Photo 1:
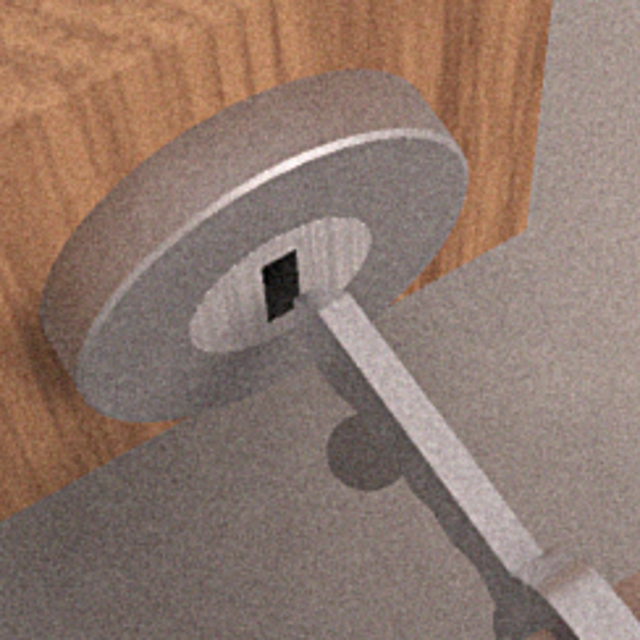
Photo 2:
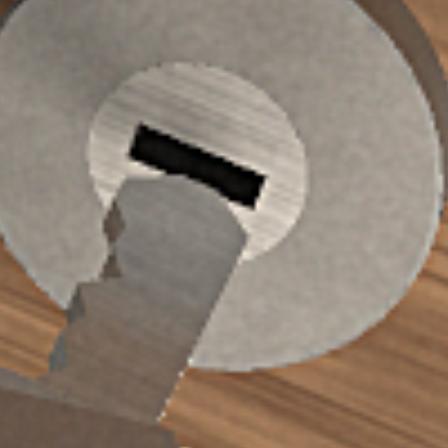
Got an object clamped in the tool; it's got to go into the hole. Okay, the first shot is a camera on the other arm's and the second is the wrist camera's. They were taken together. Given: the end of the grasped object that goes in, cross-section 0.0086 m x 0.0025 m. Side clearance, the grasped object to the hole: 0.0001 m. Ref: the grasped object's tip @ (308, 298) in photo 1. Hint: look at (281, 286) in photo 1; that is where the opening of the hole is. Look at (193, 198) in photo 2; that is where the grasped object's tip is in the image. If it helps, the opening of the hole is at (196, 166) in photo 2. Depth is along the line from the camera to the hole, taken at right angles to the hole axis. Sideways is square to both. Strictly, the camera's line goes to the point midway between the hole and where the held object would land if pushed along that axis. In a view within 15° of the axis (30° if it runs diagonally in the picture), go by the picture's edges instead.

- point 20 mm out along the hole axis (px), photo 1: (433, 518)
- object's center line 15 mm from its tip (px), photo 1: (432, 467)
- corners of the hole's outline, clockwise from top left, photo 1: (260, 266), (295, 247), (301, 304), (267, 322)
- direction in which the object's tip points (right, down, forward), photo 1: [-0.56, -0.72, 0.41]
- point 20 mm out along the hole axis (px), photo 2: (106, 325)
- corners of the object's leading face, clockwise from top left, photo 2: (181, 174), (218, 192), (205, 221), (168, 204)
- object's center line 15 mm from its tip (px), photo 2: (122, 326)
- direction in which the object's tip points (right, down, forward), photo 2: [0.33, -0.49, 0.80]
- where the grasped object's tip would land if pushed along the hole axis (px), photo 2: (201, 182)
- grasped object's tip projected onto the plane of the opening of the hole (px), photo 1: (293, 275)
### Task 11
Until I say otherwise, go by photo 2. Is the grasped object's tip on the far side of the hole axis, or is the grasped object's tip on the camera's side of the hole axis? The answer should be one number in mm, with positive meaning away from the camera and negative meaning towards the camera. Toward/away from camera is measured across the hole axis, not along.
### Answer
0.9
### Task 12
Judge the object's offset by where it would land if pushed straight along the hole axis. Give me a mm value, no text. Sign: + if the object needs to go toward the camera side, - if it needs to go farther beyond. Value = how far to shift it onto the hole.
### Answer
0.9
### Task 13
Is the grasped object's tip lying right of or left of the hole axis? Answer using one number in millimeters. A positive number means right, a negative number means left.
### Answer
0.8
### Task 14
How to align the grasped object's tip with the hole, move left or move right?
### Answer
left
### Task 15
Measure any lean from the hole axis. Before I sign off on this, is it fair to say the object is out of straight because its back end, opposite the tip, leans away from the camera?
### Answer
Yes
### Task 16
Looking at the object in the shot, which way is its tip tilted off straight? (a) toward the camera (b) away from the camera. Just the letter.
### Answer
a
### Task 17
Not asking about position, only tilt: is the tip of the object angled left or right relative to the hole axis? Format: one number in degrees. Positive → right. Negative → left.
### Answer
0
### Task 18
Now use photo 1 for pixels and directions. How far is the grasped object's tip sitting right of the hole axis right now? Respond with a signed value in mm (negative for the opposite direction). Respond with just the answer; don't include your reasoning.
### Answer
1.1
